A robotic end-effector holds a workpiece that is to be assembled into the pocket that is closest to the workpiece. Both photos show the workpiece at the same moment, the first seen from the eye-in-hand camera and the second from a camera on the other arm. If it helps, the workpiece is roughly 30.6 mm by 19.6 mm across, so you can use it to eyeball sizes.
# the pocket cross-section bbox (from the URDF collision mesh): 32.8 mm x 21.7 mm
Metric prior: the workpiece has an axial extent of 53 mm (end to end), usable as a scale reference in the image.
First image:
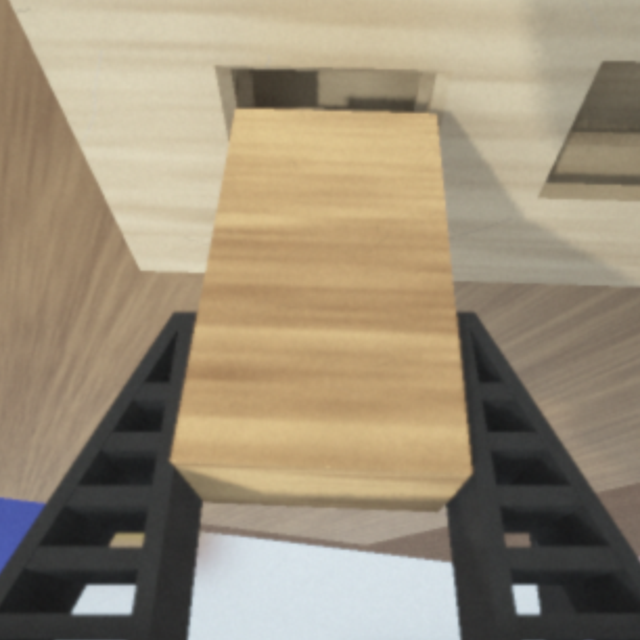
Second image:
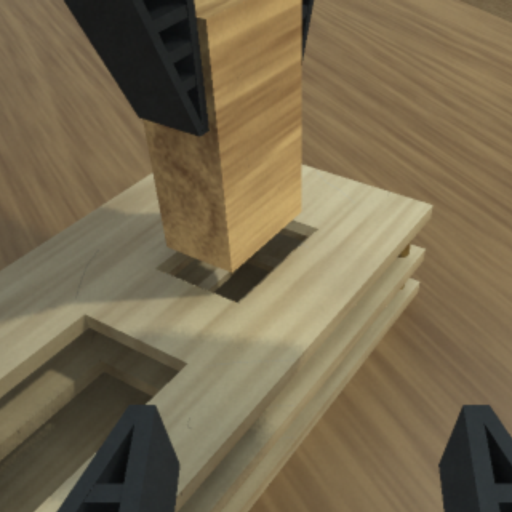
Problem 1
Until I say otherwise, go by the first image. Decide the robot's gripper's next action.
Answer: It's lined up and straight, so guide it straight in.
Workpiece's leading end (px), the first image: (334, 158)
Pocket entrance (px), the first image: (332, 132)
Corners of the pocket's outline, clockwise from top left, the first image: (228, 76), (437, 81), (418, 179), (245, 174)
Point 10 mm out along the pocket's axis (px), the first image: (330, 174)
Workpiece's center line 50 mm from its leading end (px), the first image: (321, 460)
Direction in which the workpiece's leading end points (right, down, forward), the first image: [0.04, -0.84, 0.54]
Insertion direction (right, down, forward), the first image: [0.04, -0.84, 0.54]
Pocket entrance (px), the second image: (239, 248)
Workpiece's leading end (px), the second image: (236, 228)
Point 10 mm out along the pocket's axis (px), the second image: (236, 214)
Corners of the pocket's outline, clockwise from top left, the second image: (166, 267), (242, 207), (308, 230), (236, 296)
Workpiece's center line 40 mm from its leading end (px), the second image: (221, 61)
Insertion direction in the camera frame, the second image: [-0.01, 0.68, 0.73]
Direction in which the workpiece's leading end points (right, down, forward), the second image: [-0.01, 0.68, 0.73]
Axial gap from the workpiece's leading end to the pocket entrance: 6 mm
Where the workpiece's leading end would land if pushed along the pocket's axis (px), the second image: (238, 249)
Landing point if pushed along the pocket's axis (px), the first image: (335, 132)
